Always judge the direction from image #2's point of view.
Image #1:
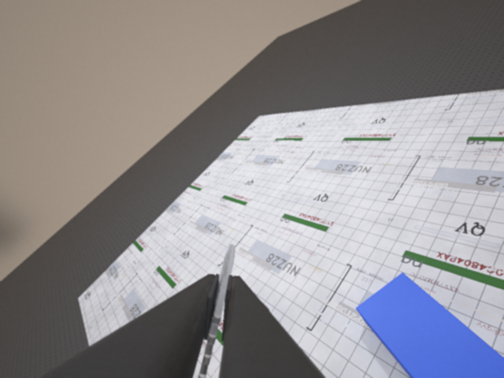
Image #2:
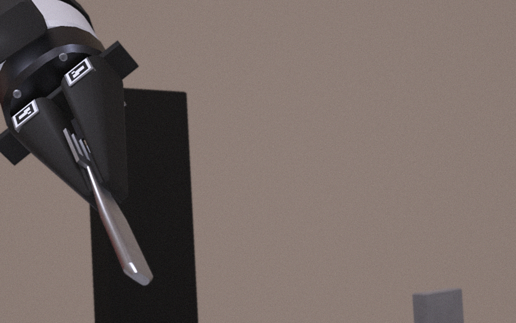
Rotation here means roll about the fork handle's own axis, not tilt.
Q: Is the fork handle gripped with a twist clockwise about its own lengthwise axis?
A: no
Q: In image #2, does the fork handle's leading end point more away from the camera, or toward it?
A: toward
